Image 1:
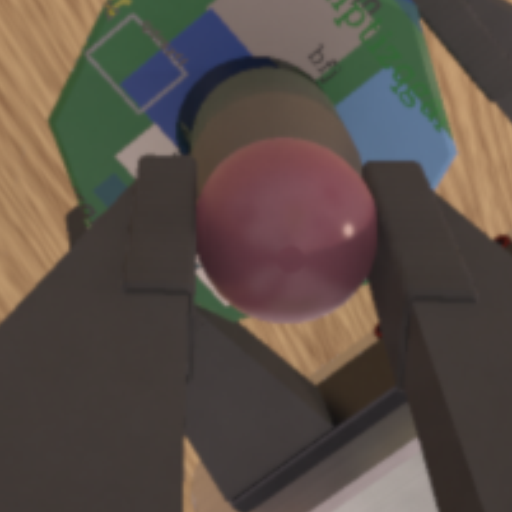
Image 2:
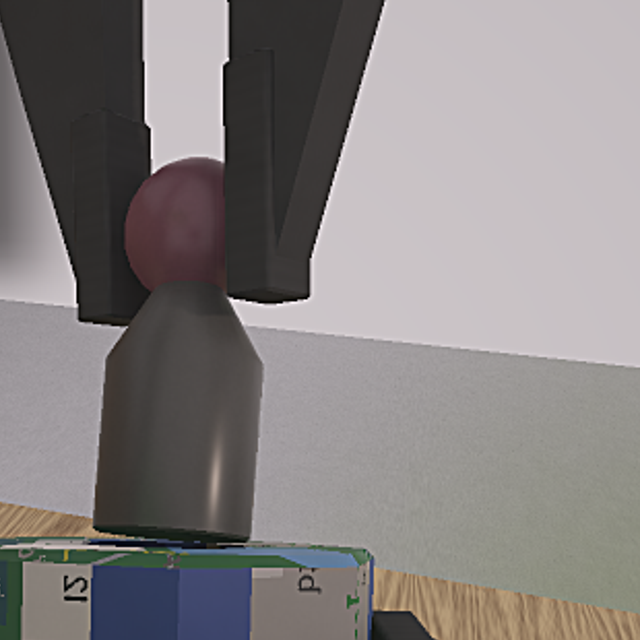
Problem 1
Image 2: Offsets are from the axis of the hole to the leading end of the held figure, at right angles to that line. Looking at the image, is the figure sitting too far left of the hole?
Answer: No
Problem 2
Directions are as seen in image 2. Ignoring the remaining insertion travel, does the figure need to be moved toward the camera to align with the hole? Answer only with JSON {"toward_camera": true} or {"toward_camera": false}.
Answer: {"toward_camera": false}
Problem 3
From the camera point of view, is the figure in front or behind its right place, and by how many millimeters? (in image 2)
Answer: In front, 1.9 mm
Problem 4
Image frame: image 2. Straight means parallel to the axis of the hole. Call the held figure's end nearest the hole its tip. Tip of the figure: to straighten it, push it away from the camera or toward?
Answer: Away
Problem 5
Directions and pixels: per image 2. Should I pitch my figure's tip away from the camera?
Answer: Yes.
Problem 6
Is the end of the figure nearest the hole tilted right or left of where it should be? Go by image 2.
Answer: left
